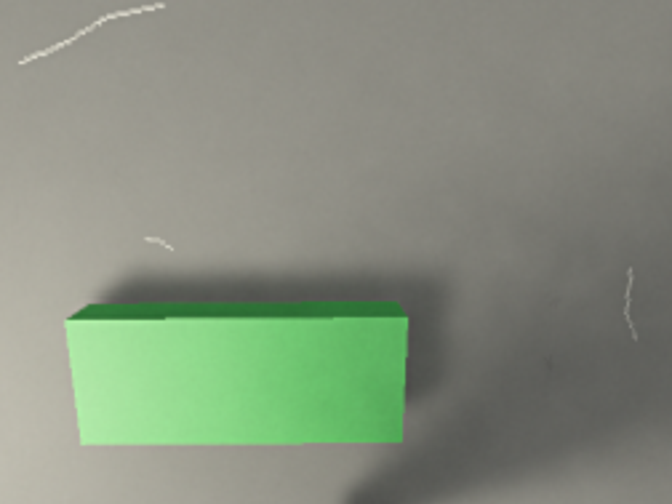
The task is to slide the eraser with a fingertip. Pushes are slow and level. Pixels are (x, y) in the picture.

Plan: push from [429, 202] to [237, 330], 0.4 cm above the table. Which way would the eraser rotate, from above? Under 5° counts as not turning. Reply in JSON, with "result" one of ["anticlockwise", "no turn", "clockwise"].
{"result": "no turn"}
